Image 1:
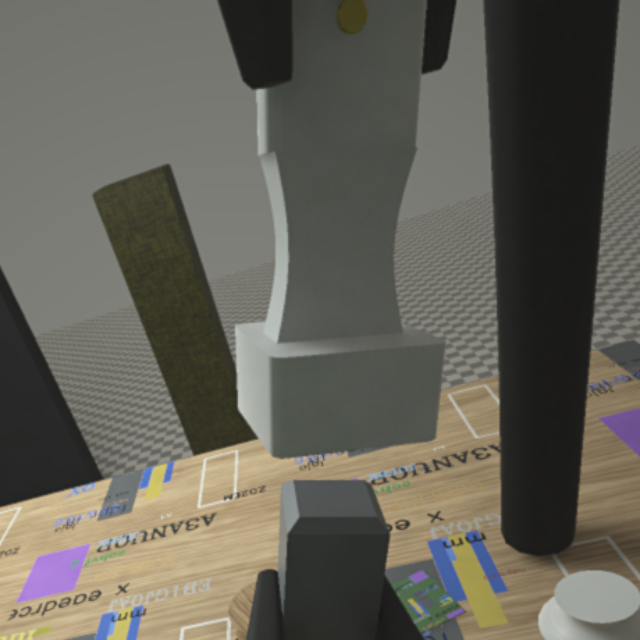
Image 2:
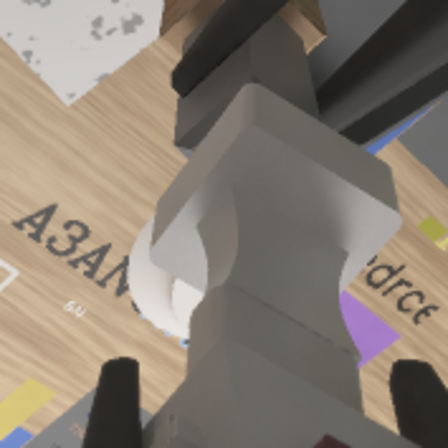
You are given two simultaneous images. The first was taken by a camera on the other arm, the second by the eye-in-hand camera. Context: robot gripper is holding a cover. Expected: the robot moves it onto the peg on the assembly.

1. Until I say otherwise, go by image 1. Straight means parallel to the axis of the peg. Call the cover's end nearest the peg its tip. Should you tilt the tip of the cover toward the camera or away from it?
away
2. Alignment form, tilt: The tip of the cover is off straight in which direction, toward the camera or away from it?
The tip is off straight by 4° toward the camera.
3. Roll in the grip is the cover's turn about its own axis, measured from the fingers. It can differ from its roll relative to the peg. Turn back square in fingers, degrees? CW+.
-31°
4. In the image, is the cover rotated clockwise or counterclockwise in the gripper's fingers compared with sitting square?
clockwise
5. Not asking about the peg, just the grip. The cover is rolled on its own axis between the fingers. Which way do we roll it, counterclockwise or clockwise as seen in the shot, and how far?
Counterclockwise, 31°
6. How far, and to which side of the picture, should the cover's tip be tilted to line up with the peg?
3° to the left
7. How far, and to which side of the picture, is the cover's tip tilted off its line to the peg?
3° to the right
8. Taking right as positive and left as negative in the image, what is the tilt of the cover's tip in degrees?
3°
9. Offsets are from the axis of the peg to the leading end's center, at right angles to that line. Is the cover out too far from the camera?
No
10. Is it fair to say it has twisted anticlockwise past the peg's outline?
Yes
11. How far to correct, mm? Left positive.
-1.6 mm
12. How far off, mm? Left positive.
1.6 mm
